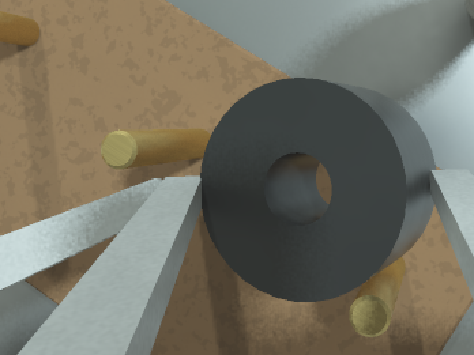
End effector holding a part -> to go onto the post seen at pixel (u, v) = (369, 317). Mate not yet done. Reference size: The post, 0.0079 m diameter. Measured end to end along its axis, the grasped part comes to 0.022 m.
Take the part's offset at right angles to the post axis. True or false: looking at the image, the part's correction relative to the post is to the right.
True

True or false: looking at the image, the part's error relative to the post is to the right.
False

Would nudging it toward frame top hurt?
Yes

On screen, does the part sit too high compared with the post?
Yes

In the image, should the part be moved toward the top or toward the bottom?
Bottom

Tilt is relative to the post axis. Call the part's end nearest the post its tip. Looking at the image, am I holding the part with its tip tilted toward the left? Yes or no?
No

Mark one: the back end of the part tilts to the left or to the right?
left
